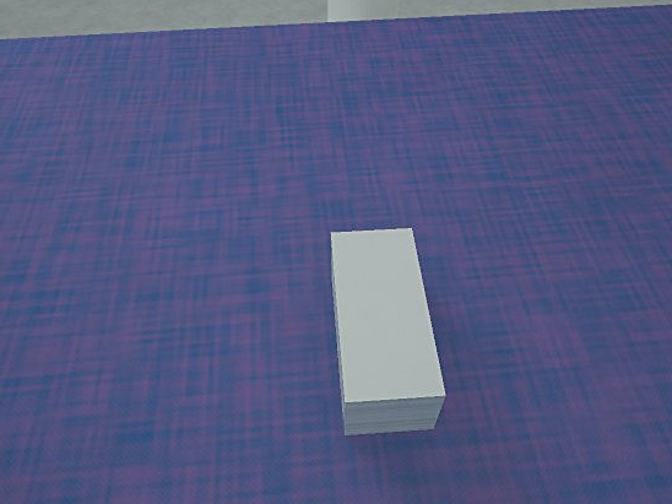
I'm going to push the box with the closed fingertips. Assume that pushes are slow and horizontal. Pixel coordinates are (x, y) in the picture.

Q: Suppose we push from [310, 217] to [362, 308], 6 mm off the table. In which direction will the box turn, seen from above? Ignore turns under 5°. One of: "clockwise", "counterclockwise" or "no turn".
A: no turn
